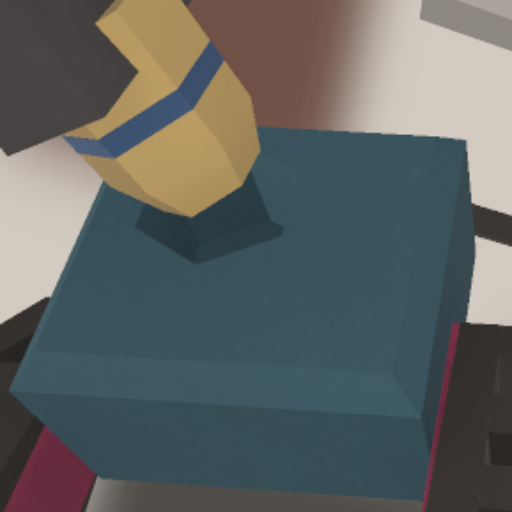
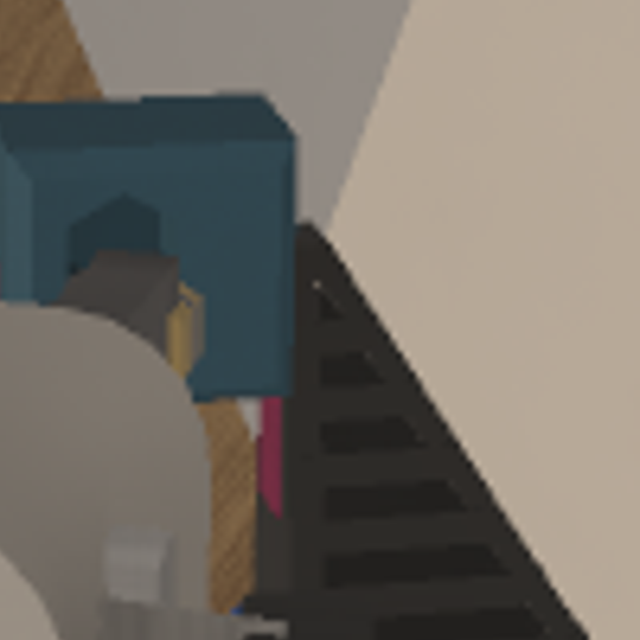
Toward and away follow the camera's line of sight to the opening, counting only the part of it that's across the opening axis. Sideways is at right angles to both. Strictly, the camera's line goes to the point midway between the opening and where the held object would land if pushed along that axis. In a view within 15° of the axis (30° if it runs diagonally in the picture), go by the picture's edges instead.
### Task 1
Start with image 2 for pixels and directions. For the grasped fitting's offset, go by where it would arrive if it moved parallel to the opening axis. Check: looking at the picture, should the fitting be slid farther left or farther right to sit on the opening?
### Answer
Farther left

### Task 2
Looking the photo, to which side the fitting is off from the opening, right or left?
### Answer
Right

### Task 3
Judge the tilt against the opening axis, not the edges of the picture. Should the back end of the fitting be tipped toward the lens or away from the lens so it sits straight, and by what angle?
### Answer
Away from the lens, 18.2°

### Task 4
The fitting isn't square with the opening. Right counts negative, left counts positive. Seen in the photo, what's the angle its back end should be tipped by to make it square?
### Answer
-17.7°

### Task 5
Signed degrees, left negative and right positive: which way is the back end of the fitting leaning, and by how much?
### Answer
-17.7°

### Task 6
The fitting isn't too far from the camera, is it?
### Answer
Yes, it is.

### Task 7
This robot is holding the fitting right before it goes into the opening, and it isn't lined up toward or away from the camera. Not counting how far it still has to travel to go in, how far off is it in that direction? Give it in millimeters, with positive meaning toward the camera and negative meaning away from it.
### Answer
-4.1 mm

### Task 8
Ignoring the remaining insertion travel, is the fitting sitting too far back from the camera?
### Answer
Yes.
